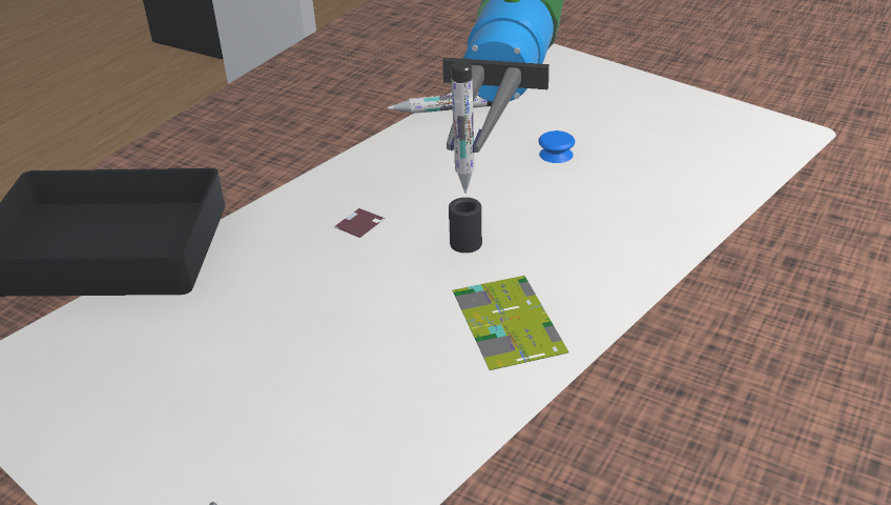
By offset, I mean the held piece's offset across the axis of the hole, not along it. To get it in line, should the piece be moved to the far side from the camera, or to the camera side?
To the camera side, 3.5 mm.
